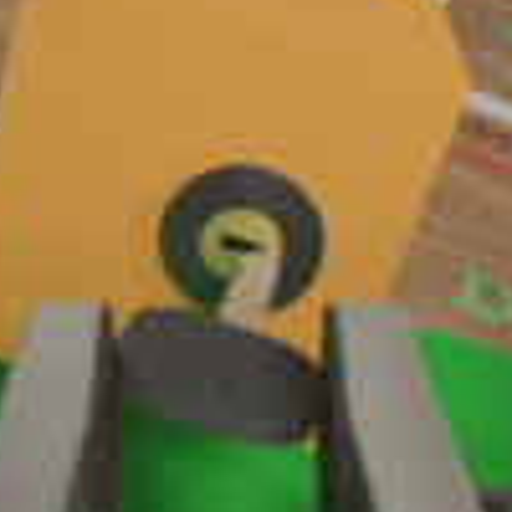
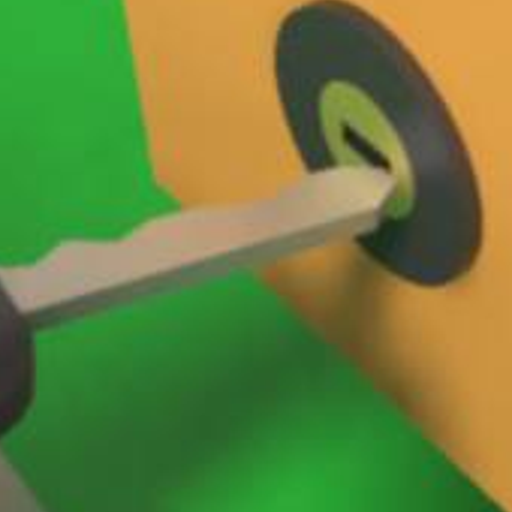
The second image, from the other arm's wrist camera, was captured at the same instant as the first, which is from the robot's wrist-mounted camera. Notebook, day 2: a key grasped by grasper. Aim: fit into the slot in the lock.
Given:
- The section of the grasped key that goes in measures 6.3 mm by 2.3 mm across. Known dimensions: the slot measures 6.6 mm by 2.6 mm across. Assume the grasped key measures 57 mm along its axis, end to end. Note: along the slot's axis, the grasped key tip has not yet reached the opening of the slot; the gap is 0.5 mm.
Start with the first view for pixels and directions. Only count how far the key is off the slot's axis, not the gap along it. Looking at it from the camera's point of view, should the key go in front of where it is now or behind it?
front
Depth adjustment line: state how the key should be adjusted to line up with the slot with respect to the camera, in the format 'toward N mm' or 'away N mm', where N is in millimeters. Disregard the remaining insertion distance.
toward 2.0 mm
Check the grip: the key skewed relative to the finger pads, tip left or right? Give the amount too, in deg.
Right, 8 deg
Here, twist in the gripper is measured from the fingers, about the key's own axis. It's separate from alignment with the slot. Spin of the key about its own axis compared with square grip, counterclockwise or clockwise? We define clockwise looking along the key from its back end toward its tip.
Clockwise
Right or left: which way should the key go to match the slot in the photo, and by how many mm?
Left, 3.0 mm
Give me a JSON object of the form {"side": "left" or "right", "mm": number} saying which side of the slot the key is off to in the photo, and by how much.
{"side": "right", "mm": 3.0}
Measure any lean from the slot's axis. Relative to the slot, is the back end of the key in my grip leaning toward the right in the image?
No
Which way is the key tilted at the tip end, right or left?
Right
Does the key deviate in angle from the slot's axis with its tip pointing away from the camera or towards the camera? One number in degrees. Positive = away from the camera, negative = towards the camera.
11
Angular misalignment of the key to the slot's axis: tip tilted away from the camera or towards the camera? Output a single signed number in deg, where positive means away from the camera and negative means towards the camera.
11
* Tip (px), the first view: (259, 260)
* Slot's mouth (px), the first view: (241, 245)
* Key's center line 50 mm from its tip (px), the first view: (213, 388)
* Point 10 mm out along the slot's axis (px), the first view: (237, 278)
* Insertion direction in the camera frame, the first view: [0.07, -0.47, 0.88]
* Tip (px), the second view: (388, 186)
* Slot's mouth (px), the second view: (366, 150)
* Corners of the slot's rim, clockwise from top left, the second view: (341, 118), (391, 159), (392, 183), (342, 141)
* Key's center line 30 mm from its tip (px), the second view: (42, 287)
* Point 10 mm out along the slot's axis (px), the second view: (267, 206)
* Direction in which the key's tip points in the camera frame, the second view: [0.84, -0.28, 0.46]
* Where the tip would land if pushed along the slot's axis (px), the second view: (392, 183)
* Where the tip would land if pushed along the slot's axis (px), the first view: (259, 259)
